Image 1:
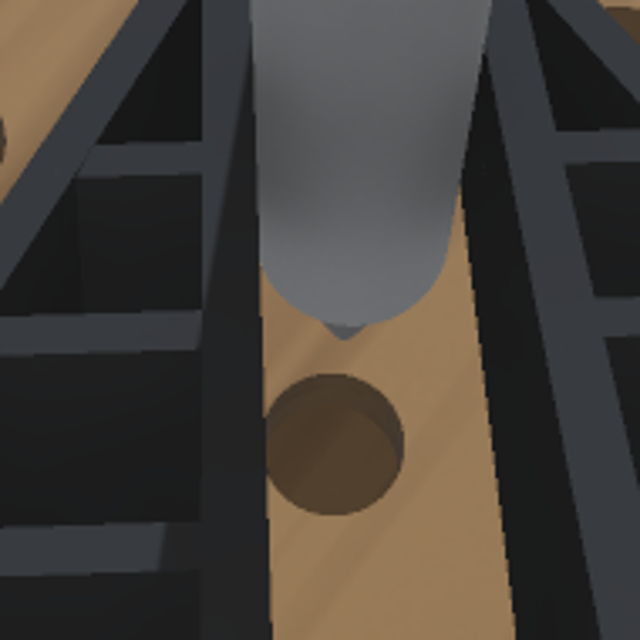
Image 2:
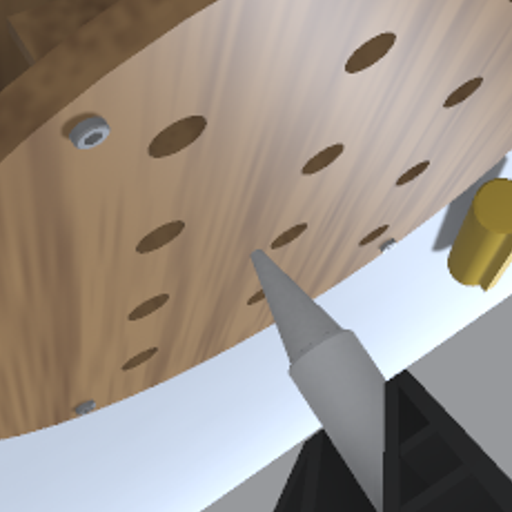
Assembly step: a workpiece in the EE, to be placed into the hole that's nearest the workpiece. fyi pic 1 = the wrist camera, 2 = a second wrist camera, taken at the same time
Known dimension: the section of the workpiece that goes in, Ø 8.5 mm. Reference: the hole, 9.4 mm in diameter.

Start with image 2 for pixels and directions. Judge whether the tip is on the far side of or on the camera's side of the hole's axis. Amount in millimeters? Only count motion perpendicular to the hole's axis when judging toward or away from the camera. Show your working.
Image 2: tip at (255, 252), hole at (177, 137)
Image 1: tip at (344, 325), hole at (332, 443)
Let g be the gap along the axis, d the offset away from image 2's camera, and s the offset to the right in image 2
s ≈ 0.3 mm
In image 2 it looks 18.6 mm out along the axis: 0.92 g + 0.39 d = 18.6
In image 1 it looks 6.8 mm out along the axis: 0.3 g + 0.94 d + 0.16 s = 6.8
Solving: g = 19.9 mm, d = 0.8 mm
Answer: 0.8 mm to the far side

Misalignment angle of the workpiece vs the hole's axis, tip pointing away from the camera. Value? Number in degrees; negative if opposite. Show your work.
If it were straight, the workpiece would be seen about 74° from end-on
It's seen about 72° from end-on
Its tail end leans 74 - 72 = 2° towards the camera, so its tip points away from the camera
Answer: 2
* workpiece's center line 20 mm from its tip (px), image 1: (353, 211)
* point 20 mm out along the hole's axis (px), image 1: (345, 339)
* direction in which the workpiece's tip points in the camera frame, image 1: [-0.02, 0.49, 0.87]
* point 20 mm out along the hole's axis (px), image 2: (252, 252)
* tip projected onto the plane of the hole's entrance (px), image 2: (180, 137)
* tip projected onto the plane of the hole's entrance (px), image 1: (331, 430)

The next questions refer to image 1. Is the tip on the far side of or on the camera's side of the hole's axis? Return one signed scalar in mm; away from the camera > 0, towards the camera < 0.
0.9

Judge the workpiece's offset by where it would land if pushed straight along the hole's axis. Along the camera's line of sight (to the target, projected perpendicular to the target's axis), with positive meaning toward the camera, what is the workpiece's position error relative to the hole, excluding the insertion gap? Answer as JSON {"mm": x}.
{"mm": -0.9}
